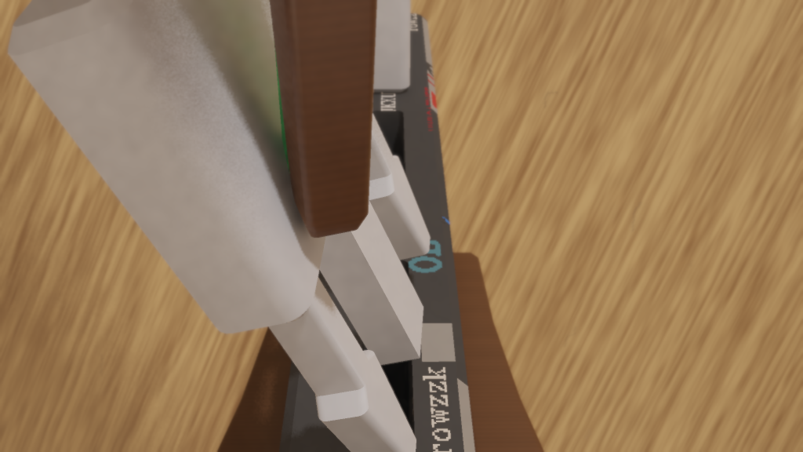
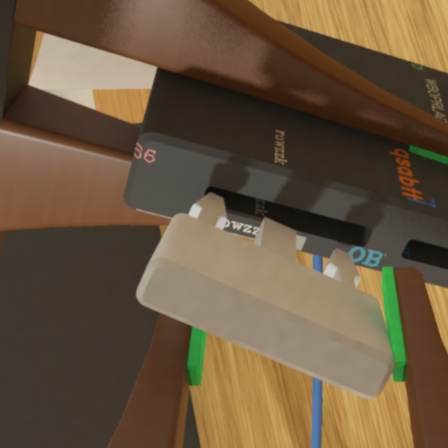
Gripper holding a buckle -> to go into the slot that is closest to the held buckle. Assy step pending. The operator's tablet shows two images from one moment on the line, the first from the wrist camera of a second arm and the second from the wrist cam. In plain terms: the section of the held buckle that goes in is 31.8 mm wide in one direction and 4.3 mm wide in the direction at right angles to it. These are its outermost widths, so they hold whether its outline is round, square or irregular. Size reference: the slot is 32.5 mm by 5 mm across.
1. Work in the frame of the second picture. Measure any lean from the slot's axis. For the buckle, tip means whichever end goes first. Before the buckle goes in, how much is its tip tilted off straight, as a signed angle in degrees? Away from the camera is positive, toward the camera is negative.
+22°
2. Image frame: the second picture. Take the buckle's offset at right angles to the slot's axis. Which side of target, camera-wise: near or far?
Far.
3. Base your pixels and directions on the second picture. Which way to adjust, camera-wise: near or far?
Near.
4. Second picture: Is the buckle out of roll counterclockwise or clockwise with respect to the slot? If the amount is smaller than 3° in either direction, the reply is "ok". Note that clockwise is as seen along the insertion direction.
clockwise
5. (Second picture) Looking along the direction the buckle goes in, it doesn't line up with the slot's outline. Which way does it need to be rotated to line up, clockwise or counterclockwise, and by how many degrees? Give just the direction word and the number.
counterclockwise 6
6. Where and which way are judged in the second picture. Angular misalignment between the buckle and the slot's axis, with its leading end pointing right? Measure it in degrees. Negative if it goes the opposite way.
1
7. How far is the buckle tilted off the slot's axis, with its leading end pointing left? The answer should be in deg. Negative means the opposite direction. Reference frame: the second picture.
-1
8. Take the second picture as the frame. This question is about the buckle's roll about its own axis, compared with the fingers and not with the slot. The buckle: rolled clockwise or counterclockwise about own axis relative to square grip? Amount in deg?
clockwise, 26°
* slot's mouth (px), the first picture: (387, 354)
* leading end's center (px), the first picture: (402, 338)
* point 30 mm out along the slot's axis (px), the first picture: (385, 77)
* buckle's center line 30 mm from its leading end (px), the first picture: (264, 89)
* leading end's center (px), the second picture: (275, 233)
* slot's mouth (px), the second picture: (288, 217)
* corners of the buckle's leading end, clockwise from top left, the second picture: (208, 191), (350, 254), (340, 274), (199, 212)
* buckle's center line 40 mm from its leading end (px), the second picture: (268, 315)
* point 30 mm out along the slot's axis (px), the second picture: (288, 331)
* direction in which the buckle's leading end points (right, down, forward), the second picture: [-0.01, -0.27, 0.96]
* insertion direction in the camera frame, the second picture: [-0.02, -0.61, 0.79]
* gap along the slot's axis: 3.7 mm
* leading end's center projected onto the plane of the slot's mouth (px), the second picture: (276, 221)
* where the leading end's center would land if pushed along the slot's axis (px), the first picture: (402, 367)
